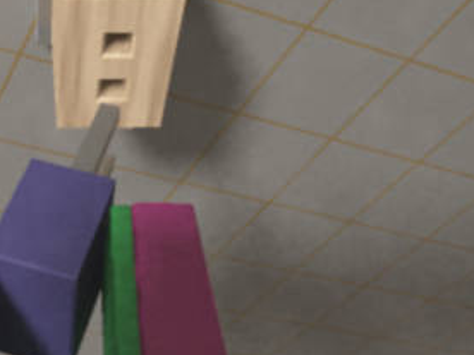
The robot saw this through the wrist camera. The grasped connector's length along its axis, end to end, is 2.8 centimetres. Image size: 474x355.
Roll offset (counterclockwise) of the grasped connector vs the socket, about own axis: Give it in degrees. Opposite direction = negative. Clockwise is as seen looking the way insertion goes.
1.3
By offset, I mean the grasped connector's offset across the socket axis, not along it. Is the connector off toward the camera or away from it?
toward
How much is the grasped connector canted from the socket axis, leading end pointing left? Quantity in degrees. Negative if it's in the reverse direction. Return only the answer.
-20.2
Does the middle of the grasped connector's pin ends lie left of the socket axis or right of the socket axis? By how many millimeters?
2.1 mm left
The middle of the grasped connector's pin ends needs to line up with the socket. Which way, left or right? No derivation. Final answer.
right
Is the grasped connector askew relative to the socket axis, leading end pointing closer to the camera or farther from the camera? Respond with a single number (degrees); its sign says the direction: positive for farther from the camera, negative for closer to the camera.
8.2
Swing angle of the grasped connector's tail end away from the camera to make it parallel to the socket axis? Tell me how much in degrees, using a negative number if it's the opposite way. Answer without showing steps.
8.2
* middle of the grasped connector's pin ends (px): [107, 136]
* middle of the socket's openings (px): [115, 68]
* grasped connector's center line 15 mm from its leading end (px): [69, 224]
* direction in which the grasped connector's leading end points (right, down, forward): [0.33, -0.68, 0.66]
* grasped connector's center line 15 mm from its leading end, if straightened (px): [119, 237]
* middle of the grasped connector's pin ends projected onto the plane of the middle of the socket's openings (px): [99, 65]
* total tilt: 21.7°
